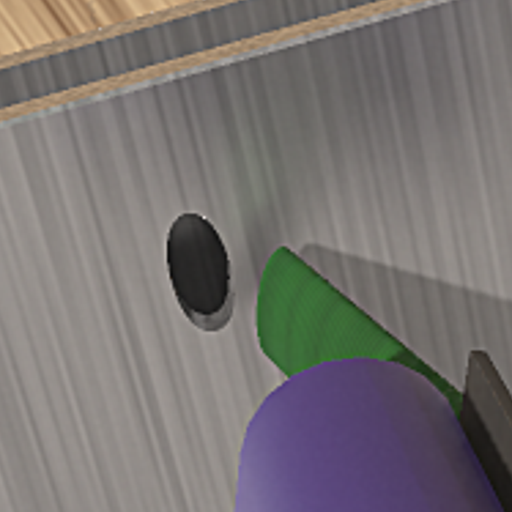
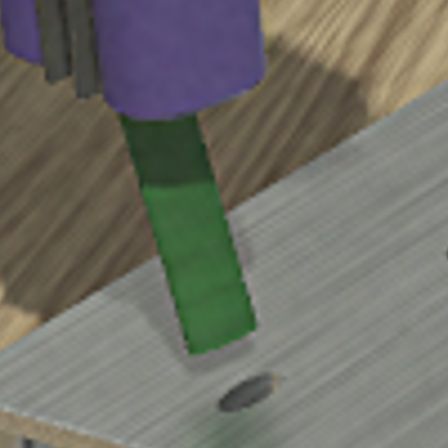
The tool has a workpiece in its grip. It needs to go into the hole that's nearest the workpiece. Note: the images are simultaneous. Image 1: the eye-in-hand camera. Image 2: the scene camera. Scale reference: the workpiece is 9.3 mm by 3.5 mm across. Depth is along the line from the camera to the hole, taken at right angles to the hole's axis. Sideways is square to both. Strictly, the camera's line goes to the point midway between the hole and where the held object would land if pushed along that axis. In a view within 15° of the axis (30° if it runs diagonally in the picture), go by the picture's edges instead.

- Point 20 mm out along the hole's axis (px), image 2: (235, 230)
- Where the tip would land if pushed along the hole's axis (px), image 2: (226, 374)
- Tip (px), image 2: (223, 340)
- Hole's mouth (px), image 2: (250, 391)

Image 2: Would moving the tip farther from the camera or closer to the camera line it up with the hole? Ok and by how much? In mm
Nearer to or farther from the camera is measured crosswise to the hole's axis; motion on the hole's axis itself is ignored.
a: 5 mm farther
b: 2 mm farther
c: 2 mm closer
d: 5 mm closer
d

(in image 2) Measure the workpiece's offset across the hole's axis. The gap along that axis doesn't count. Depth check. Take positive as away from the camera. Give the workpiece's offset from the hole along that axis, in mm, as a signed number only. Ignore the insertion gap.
+5
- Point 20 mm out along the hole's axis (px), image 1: (237, 394)
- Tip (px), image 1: (278, 303)

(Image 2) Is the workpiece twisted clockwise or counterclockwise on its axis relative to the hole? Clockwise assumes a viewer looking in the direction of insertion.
Clockwise

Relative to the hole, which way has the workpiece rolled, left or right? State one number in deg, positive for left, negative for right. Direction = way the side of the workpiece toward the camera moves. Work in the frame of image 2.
18
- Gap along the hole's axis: 4 mm
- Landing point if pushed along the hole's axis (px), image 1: (269, 280)

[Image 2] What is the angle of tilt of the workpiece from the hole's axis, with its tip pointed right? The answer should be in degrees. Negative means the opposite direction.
11

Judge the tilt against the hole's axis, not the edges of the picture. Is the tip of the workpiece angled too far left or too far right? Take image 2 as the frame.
Too far right
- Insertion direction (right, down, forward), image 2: [0.07, 0.91, 0.41]
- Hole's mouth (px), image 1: (200, 273)
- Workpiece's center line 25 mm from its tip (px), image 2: (163, 133)

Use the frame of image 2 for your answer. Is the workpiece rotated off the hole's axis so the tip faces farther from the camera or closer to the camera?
Closer

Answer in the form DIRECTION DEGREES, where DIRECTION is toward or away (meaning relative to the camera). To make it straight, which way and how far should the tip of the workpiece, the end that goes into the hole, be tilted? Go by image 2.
away 10
